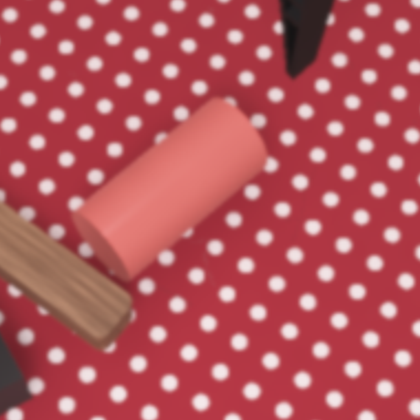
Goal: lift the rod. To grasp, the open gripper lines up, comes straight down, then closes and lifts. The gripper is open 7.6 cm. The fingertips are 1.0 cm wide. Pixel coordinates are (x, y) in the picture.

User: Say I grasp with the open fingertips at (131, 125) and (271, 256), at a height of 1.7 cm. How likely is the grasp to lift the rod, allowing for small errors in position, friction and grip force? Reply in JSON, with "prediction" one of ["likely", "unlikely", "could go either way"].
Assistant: {"prediction": "likely"}
